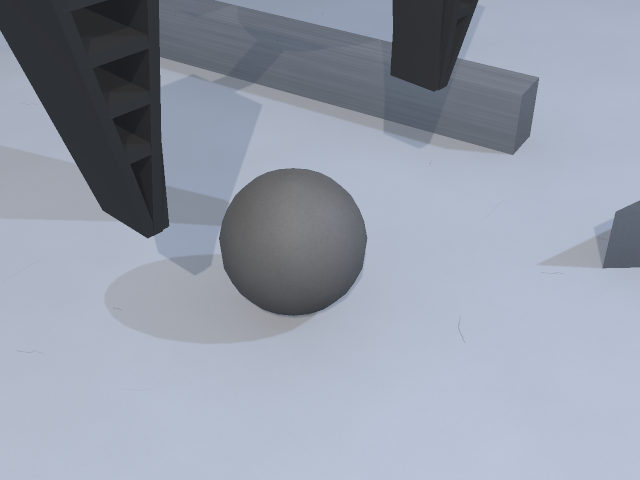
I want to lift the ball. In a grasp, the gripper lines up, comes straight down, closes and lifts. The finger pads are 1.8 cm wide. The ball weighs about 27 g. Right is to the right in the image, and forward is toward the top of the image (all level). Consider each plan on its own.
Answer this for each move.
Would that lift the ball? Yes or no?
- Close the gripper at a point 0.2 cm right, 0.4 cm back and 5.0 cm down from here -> Yes
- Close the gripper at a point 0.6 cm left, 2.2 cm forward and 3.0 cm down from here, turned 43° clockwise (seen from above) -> No
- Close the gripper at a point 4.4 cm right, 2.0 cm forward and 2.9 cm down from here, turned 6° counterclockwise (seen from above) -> No
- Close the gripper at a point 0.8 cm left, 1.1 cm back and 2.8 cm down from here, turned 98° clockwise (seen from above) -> Yes
